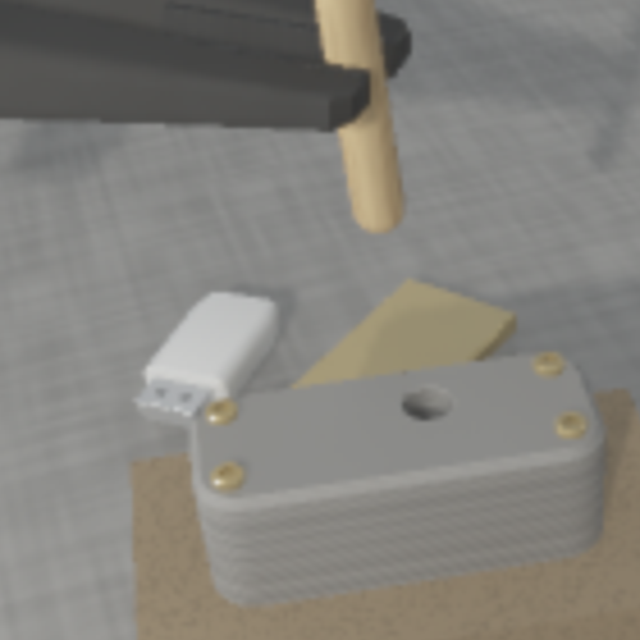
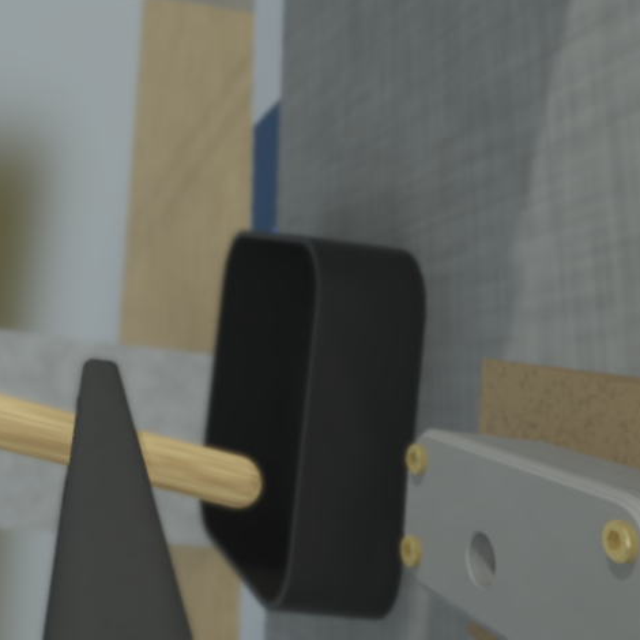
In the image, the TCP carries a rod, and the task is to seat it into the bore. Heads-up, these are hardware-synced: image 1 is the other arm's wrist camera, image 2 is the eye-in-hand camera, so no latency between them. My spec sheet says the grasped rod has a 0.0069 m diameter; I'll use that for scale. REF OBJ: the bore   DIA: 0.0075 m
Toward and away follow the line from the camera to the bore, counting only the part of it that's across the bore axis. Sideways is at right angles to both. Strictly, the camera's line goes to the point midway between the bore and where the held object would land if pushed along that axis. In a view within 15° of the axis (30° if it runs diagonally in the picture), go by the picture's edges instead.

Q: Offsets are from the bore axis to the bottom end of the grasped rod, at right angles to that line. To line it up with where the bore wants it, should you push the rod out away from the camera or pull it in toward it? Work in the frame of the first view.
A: Push out
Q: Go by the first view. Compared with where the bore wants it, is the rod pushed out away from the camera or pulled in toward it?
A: Pulled in
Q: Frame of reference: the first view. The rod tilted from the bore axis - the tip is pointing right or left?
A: Right
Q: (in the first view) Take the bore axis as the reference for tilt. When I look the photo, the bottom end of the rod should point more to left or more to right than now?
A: left
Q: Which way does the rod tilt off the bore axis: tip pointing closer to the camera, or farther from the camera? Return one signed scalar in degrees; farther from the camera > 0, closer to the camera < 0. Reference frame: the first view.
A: +9
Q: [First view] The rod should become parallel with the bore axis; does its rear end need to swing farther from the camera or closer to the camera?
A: Farther
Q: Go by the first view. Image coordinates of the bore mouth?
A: [427, 402]
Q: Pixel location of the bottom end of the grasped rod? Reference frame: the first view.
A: [382, 226]
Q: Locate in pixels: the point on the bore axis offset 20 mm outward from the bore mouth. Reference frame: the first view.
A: [419, 294]
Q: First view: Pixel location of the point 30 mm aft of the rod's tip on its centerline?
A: [351, 41]
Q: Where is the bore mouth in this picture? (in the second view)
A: [480, 559]
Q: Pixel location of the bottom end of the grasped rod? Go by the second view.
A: [258, 487]
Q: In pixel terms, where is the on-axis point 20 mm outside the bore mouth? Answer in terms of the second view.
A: [355, 548]
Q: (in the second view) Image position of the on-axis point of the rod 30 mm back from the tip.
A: [59, 436]
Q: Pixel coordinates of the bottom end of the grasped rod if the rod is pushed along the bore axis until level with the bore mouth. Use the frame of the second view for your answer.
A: [502, 511]
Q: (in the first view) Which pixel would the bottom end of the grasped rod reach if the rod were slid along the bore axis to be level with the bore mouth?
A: [401, 442]
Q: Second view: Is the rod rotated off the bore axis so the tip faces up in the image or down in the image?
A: Down
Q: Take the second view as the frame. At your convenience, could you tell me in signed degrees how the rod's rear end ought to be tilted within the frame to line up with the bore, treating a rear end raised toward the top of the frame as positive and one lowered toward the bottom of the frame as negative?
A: -7°
